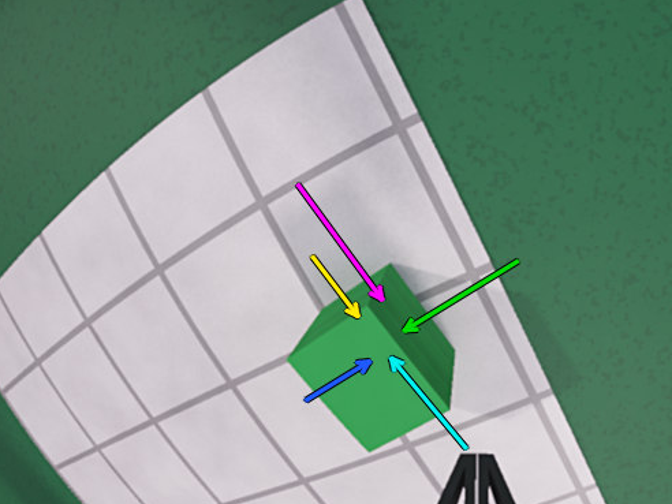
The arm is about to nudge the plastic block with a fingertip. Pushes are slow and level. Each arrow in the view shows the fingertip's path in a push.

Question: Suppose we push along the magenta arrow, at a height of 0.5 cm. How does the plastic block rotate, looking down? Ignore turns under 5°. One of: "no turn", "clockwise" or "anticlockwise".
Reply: clockwise
